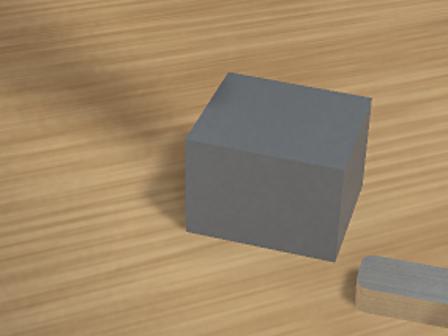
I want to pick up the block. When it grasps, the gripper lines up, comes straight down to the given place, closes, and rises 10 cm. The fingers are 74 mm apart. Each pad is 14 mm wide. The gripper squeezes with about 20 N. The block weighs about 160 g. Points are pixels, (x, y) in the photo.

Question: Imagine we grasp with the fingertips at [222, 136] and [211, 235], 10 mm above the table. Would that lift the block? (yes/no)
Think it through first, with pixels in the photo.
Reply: Way in: clear.
The fingers overlap it by 38 mm from their tips.
Width at the pads: 59 mm
Once gripped, the pads press on it about 5° from head-on.
Weight: about 160 g
Center of mass: [280, 164], 29 mm horizontally from the middle of where it's gripped
The pads can hold that.
Answer: yes
